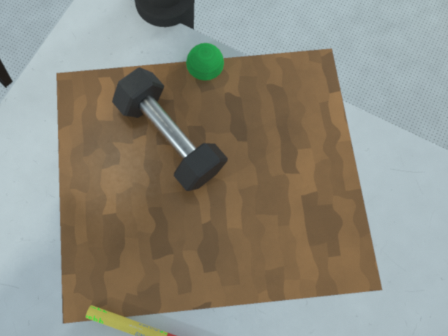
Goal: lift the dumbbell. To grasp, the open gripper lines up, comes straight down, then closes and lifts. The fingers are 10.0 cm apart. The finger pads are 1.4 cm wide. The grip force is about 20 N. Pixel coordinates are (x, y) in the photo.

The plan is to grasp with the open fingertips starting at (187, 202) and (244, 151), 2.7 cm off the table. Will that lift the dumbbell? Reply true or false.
false
